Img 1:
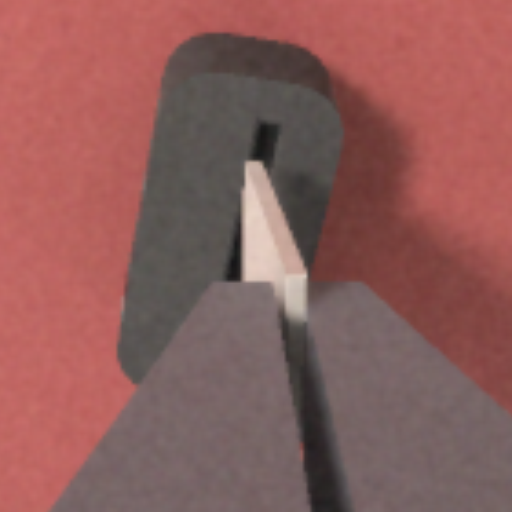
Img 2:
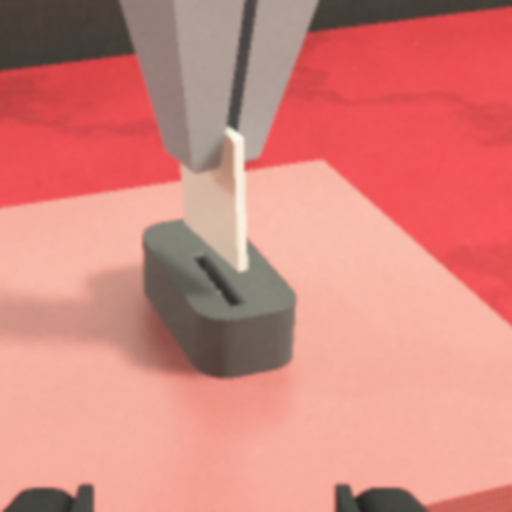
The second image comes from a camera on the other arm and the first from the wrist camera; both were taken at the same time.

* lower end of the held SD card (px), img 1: (251, 248)
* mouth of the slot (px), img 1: (252, 210)
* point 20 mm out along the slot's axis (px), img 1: (257, 288)
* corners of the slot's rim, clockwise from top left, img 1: (260, 124), (281, 127), (244, 290), (225, 287)
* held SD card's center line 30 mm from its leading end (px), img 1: (290, 369)
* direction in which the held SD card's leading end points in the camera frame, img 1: [-0.09, -0.21, 0.97]
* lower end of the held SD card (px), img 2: (214, 245)
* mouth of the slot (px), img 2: (216, 278)
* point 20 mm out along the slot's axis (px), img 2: (218, 196)
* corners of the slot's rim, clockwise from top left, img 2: (192, 255), (203, 253), (242, 302), (231, 304)
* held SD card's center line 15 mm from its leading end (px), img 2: (211, 187)
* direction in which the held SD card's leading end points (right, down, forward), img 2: [0.07, 0.73, 0.68]
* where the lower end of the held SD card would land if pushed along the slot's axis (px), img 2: (214, 274)
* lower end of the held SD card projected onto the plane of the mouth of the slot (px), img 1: (249, 221)

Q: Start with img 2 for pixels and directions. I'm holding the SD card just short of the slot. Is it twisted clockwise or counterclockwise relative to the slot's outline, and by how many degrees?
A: Counterclockwise, 10 degrees.

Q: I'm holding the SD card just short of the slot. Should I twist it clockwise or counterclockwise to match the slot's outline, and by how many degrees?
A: Clockwise, 10 degrees.

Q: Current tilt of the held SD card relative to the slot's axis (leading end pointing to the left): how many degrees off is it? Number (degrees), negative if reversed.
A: -3

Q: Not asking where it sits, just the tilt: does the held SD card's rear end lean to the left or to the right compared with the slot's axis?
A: left

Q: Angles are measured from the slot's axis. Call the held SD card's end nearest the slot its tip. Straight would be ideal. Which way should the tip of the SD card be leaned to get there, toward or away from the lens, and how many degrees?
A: Toward the lens, 7°

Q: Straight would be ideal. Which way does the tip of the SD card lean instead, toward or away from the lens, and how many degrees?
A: Away from the lens, 7°

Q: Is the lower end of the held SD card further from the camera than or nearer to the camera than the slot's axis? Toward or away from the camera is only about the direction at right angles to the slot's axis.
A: further

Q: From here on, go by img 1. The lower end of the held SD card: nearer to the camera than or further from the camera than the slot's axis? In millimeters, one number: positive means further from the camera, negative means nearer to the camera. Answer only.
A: 1.7

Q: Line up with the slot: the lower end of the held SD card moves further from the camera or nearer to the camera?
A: nearer

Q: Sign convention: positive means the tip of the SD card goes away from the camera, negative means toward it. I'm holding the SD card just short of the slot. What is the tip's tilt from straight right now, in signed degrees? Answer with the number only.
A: 3

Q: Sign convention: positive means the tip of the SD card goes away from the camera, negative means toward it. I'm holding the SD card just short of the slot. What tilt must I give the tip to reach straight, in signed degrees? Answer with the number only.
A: -3
